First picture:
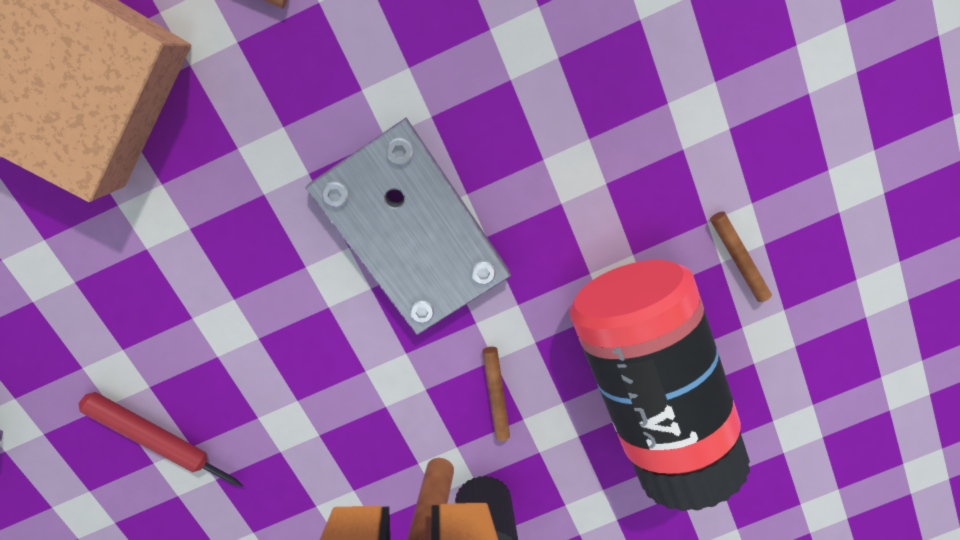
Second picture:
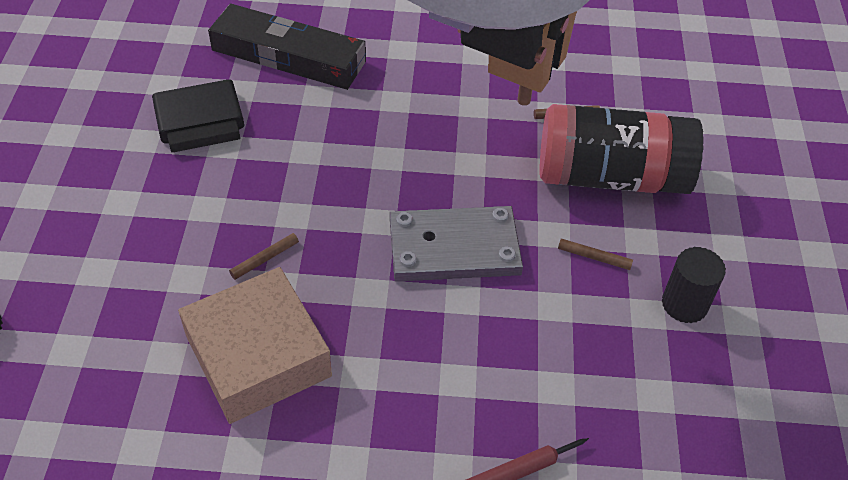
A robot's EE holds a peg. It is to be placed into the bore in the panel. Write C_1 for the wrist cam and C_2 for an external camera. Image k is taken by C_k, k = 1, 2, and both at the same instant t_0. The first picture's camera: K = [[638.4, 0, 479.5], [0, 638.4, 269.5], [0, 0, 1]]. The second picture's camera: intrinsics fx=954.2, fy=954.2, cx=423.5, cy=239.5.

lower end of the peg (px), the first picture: (440, 469)
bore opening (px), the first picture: (394, 198)
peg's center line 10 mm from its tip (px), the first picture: (429, 515)
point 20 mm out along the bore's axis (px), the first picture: (389, 217)
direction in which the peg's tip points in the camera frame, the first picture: [0.10, -0.37, 0.92]
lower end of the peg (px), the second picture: (524, 100)
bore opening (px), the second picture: (429, 235)
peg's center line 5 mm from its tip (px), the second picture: (525, 90)
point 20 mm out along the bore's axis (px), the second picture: (431, 202)
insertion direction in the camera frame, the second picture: [-0.03, 0.62, 0.78]
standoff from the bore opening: 75.9 mm
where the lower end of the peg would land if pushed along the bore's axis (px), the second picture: (502, 243)
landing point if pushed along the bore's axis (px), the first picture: (439, 295)

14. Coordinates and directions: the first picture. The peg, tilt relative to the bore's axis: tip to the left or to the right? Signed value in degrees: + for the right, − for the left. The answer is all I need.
9

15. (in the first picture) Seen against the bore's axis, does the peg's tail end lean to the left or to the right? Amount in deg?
left, 9°

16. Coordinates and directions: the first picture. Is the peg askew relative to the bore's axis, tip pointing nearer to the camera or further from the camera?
nearer

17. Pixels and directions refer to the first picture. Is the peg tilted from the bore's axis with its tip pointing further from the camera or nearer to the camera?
nearer

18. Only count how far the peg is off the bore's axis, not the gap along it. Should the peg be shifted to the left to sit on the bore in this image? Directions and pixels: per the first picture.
Yes

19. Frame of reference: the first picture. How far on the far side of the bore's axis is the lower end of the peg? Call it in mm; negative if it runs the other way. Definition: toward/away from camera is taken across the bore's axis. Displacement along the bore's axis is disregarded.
25.0

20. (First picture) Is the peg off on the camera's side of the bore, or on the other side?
the other side

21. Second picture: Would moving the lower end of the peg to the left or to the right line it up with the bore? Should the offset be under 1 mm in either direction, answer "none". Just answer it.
left
